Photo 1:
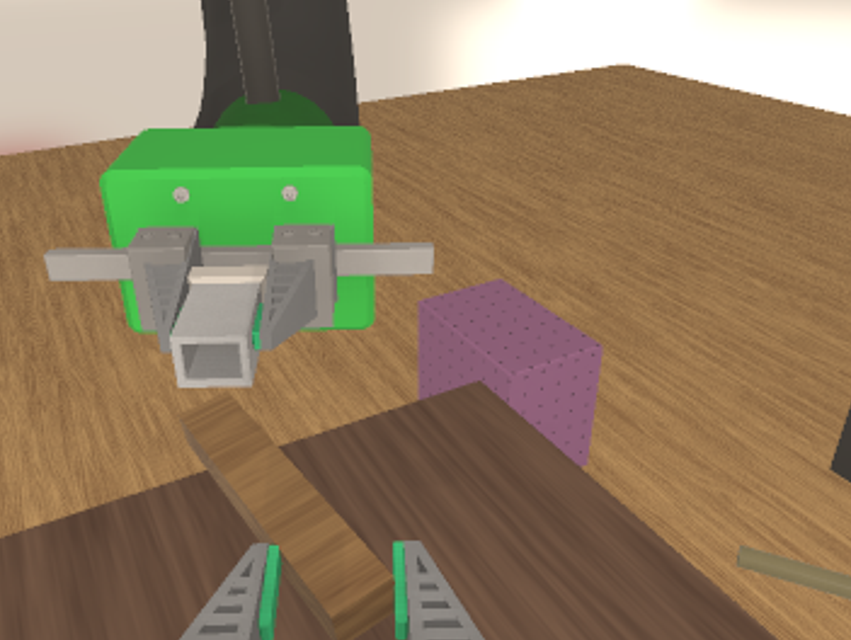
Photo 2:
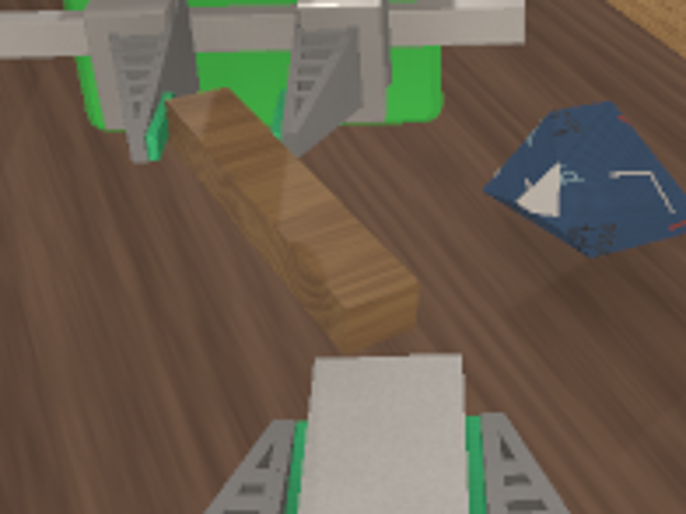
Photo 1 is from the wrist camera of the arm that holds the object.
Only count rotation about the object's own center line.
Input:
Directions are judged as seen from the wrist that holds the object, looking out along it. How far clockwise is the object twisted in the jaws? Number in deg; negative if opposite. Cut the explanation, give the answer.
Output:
-8

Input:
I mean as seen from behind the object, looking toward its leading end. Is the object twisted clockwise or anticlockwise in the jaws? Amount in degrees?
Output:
8° anticlockwise

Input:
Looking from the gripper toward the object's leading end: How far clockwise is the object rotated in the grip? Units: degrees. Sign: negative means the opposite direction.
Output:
-8
